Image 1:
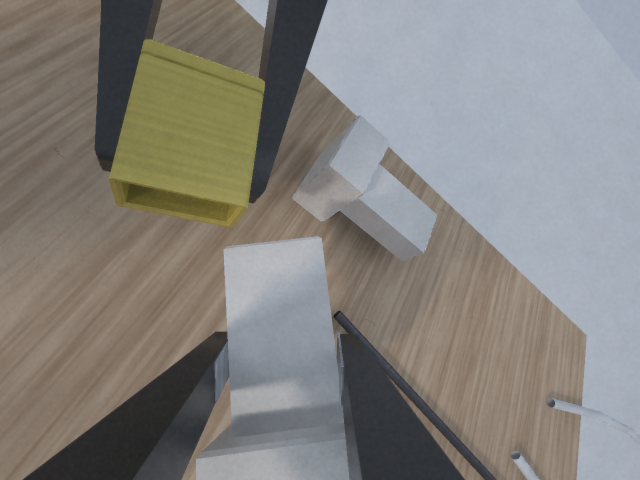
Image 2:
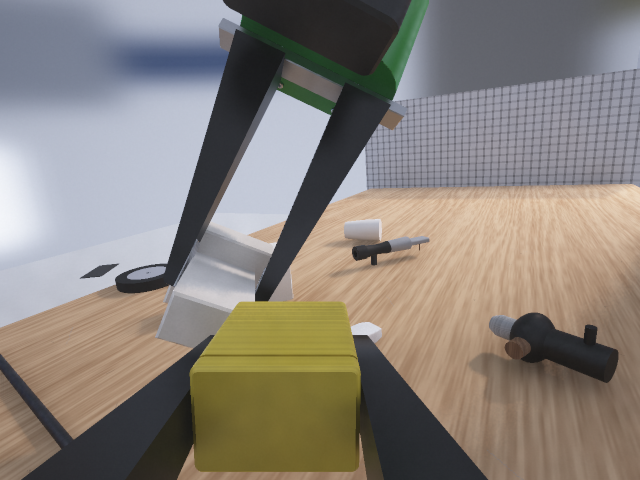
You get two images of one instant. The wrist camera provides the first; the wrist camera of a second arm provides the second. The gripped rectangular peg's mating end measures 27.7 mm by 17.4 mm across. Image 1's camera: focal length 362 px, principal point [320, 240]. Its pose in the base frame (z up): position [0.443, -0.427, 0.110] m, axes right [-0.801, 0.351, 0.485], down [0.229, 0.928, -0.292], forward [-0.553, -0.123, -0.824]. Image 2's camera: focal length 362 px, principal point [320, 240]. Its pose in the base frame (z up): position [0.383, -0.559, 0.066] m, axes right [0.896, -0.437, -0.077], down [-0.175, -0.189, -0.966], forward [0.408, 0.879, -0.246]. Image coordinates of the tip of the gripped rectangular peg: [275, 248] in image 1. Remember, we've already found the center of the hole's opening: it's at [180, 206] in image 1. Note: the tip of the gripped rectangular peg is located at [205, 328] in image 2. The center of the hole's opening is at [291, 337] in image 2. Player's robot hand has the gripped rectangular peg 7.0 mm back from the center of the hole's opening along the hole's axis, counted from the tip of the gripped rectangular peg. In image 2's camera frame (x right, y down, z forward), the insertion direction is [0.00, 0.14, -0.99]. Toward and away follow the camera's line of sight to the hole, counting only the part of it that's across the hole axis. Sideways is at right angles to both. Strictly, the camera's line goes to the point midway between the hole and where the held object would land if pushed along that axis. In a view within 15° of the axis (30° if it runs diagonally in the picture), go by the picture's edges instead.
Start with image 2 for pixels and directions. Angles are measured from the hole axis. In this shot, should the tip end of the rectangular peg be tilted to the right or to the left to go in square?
It should be tilted to the left.
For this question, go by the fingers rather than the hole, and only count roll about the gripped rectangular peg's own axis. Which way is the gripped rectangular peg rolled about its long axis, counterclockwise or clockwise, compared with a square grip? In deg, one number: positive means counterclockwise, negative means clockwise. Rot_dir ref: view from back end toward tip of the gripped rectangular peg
0
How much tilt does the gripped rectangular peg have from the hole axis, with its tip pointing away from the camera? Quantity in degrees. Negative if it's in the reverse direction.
0
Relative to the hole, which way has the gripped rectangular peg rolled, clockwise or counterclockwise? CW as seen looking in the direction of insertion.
counterclockwise
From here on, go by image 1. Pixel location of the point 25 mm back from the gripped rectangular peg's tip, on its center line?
[283, 331]
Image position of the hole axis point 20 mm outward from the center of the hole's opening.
[166, 276]
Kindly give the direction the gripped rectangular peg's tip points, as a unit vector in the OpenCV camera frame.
[-0.12, -0.96, 0.27]
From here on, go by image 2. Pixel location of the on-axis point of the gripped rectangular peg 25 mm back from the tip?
[213, 299]
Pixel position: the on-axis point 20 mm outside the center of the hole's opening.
[295, 315]
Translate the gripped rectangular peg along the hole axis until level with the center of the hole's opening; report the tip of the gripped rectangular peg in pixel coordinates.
[198, 337]
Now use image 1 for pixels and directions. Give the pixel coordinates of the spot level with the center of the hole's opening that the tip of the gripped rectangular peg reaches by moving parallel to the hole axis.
[278, 226]
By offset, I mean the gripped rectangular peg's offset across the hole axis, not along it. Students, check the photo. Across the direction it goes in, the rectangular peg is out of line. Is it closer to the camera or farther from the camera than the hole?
Farther
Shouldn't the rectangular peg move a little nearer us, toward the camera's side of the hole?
Yes
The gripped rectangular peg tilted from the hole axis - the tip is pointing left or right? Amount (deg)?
11 degrees left
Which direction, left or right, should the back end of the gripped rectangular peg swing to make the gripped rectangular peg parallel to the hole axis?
left
